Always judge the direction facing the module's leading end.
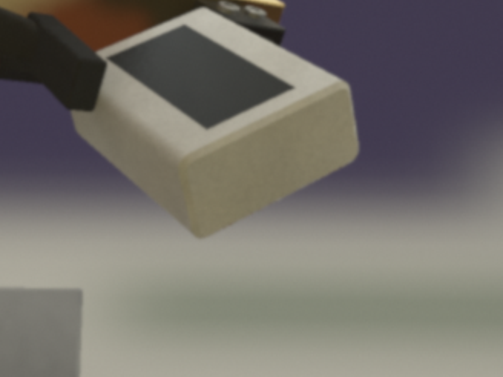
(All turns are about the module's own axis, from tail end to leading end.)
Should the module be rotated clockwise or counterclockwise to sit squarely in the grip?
clockwise
